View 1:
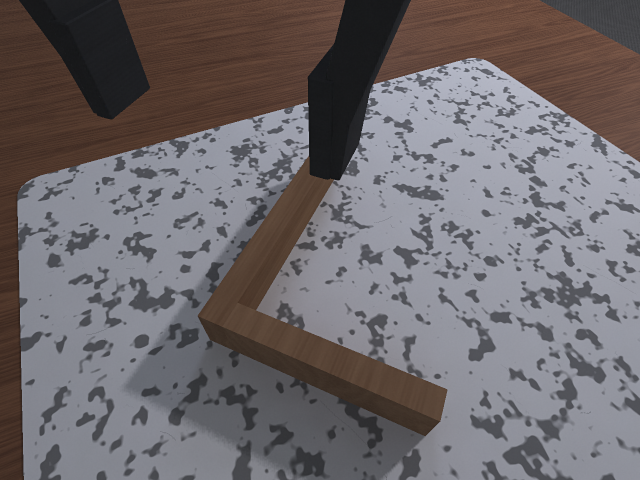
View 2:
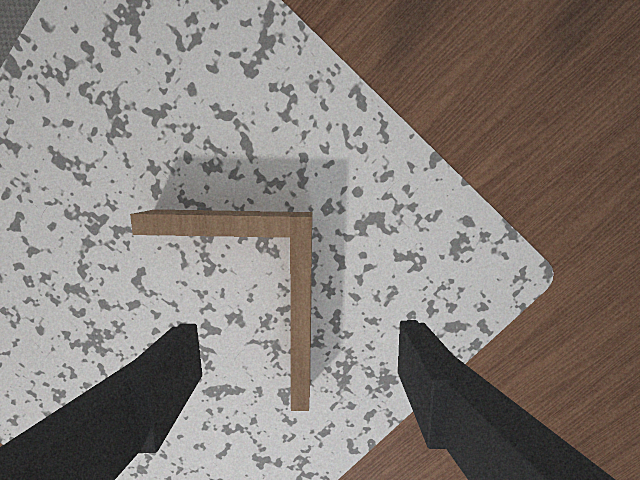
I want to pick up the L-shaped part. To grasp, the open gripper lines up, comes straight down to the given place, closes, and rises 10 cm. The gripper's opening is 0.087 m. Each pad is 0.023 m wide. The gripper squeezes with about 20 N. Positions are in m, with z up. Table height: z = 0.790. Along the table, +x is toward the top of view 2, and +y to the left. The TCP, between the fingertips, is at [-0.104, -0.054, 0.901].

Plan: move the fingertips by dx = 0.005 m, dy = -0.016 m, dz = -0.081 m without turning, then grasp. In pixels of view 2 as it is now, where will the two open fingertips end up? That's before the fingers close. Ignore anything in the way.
[267, 277] and [390, 275]

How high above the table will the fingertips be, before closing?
0.030 m

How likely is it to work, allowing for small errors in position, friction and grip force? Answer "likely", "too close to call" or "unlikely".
too close to call

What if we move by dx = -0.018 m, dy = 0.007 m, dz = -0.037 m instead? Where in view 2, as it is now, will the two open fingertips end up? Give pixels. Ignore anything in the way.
[216, 341] and [366, 339]

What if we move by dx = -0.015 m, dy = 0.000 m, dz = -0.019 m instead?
[217, 355] and [386, 353]

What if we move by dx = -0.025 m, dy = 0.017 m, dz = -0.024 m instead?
[190, 367] and [352, 364]

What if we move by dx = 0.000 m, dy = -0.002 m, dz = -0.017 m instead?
[219, 330] and [393, 327]
